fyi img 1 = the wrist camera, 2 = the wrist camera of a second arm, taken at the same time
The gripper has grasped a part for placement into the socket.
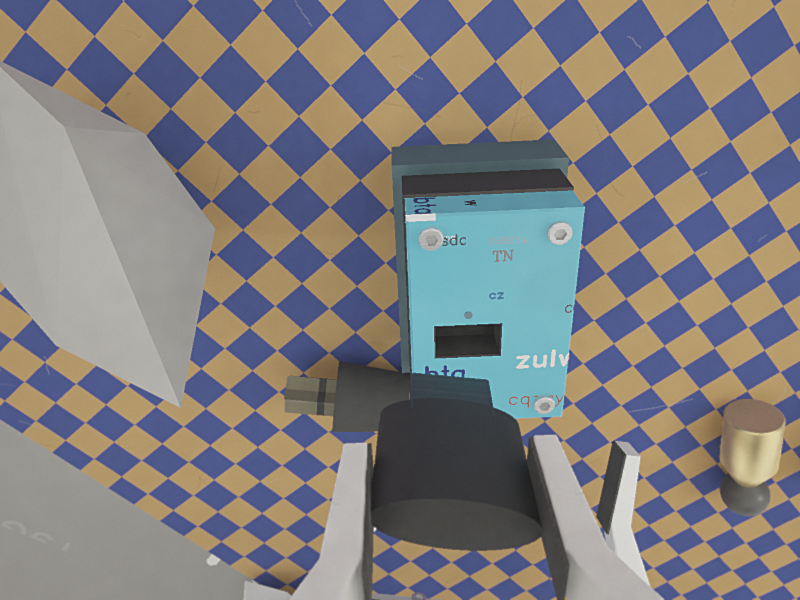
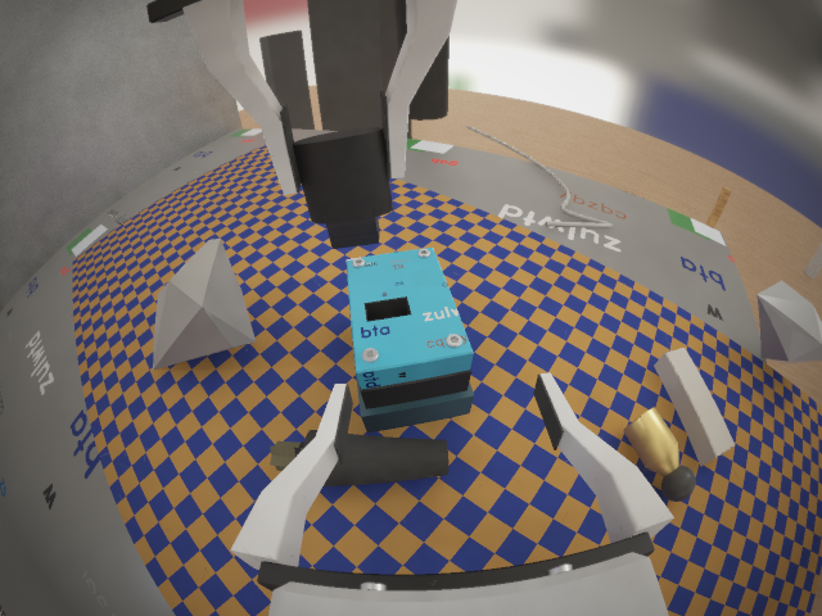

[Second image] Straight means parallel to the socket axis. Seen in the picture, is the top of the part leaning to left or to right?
left

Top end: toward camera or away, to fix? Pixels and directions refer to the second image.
toward

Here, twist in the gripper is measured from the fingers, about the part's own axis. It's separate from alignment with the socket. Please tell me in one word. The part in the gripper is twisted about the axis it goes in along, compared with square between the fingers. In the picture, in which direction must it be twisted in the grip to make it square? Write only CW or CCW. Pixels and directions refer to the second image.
CCW

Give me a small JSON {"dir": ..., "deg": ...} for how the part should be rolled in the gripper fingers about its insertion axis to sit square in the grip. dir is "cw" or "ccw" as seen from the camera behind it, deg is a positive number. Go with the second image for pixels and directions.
{"dir": "ccw", "deg": 7}

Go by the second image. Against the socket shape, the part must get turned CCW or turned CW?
CCW

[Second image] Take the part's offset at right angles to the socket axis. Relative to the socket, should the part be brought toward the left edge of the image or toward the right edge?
It should be brought toward the right edge.

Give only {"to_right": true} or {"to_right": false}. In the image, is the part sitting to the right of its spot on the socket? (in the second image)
{"to_right": false}

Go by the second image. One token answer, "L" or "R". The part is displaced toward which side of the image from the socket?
L

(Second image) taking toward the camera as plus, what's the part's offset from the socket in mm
-7 mm

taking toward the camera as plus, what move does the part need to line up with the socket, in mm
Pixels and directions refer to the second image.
+7 mm

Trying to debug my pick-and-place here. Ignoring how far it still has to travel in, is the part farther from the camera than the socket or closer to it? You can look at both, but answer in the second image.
Farther
